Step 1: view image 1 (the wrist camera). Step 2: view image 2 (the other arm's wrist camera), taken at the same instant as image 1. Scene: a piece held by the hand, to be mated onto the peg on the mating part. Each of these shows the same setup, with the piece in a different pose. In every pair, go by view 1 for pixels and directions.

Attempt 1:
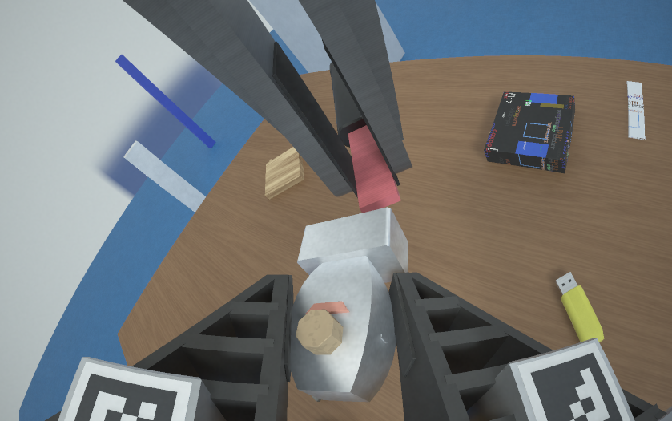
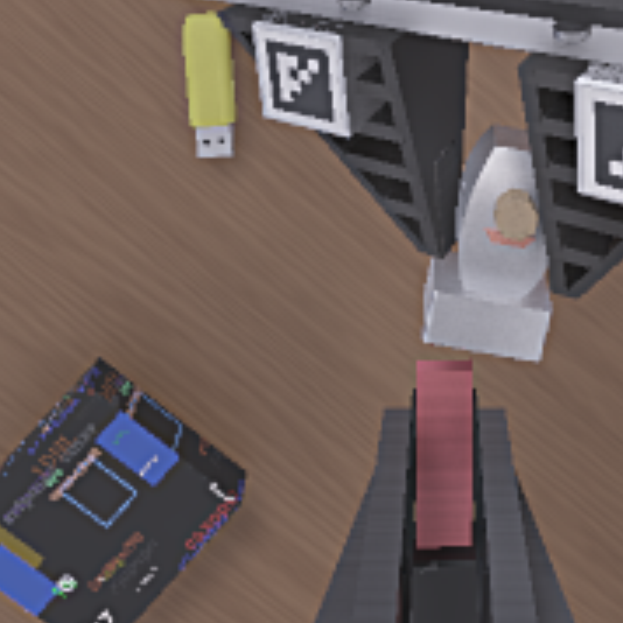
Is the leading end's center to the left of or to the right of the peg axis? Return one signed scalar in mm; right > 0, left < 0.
-6.3

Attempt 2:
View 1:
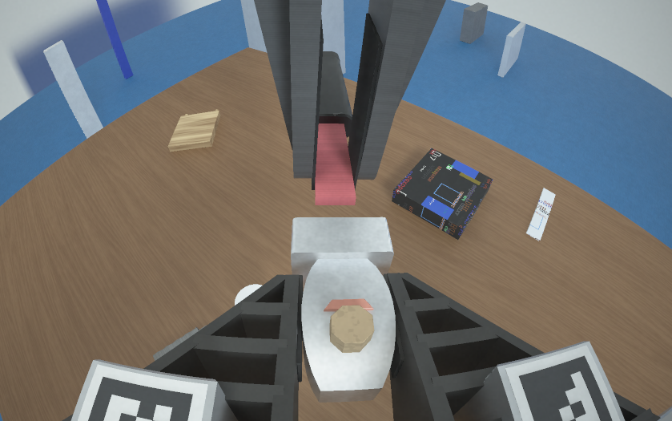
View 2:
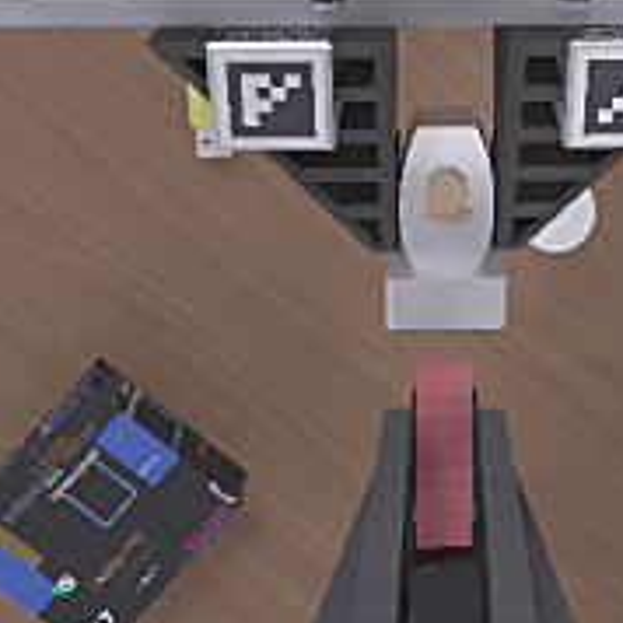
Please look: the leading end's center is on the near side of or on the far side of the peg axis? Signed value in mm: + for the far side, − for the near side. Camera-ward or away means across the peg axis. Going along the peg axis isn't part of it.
0.0
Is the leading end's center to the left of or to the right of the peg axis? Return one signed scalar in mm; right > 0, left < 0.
0.0

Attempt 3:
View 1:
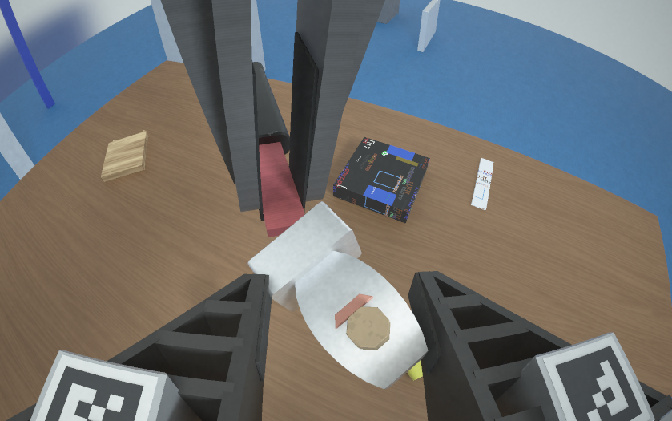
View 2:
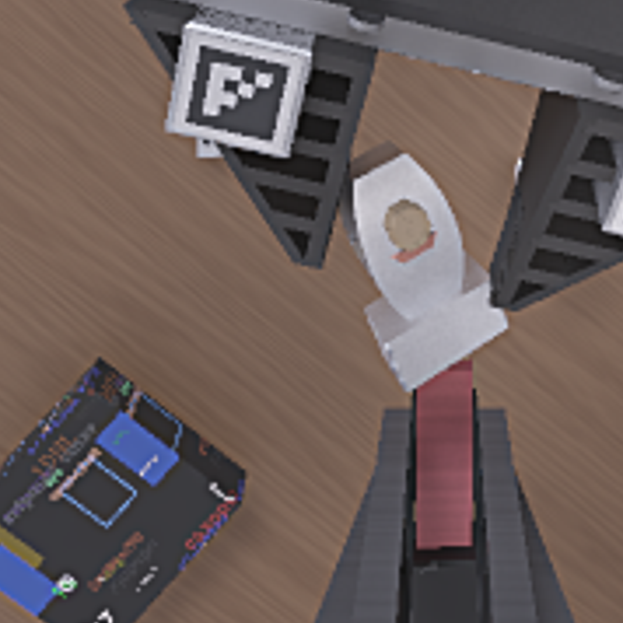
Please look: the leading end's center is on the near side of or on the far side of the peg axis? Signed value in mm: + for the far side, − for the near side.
-4.2

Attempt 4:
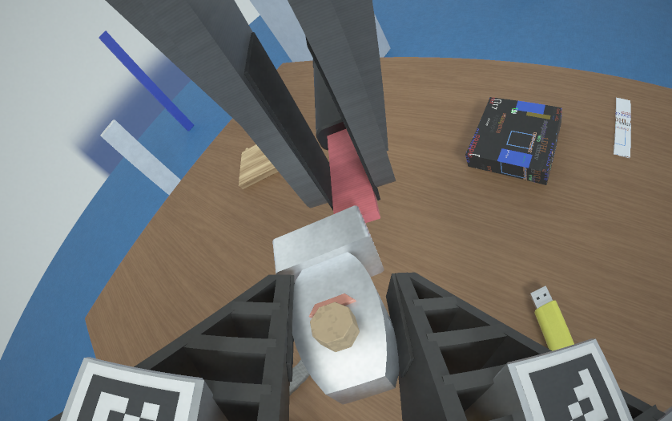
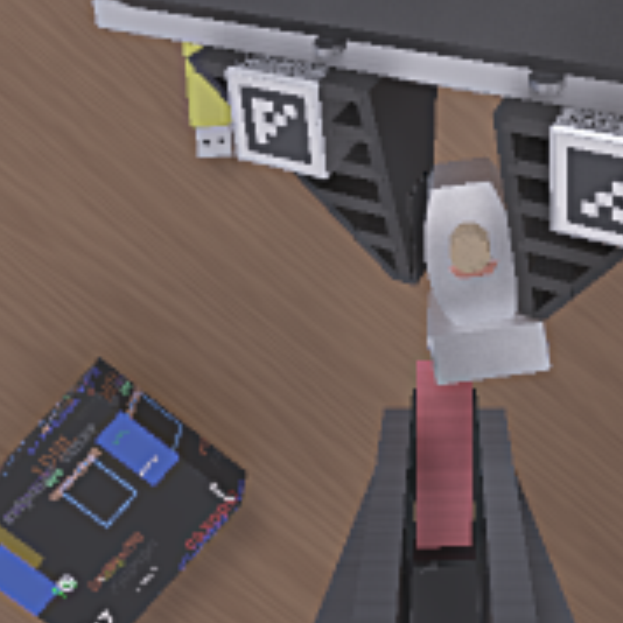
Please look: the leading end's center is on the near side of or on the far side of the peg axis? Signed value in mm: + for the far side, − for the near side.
3.1
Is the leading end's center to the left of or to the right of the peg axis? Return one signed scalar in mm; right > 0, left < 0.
-7.6

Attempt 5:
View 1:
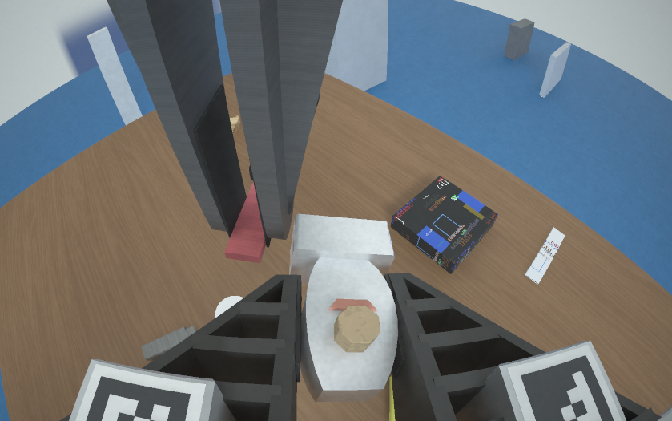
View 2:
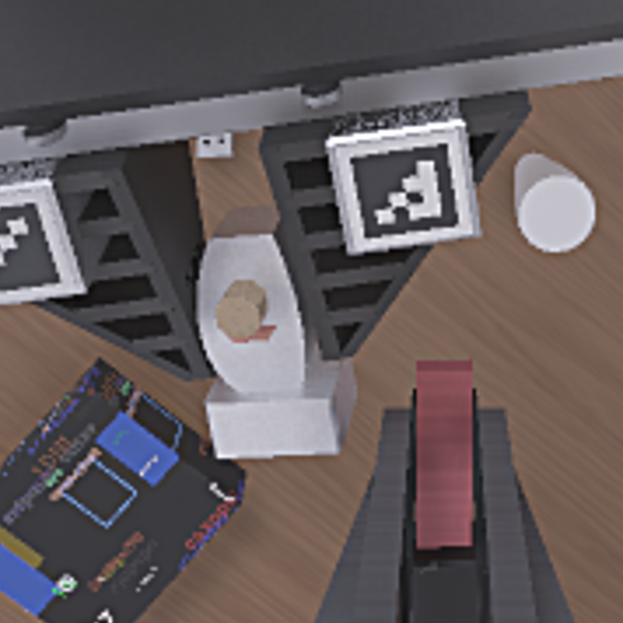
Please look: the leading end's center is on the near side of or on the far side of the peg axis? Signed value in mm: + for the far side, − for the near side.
-19.9
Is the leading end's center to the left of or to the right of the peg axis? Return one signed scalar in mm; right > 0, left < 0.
20.7

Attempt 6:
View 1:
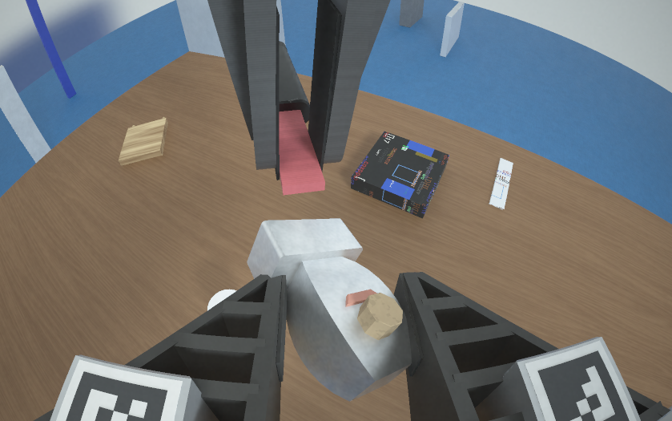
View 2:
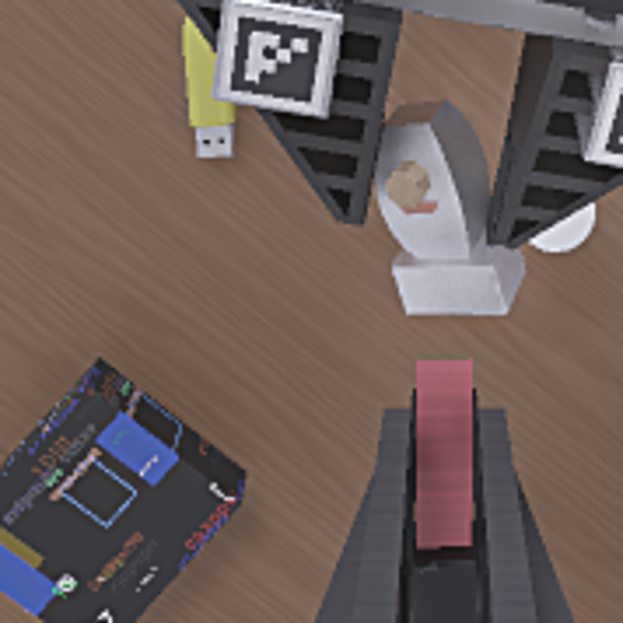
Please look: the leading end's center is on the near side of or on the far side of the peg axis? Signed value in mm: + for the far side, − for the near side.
4.2
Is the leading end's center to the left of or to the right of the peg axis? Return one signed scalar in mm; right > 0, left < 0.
-4.5
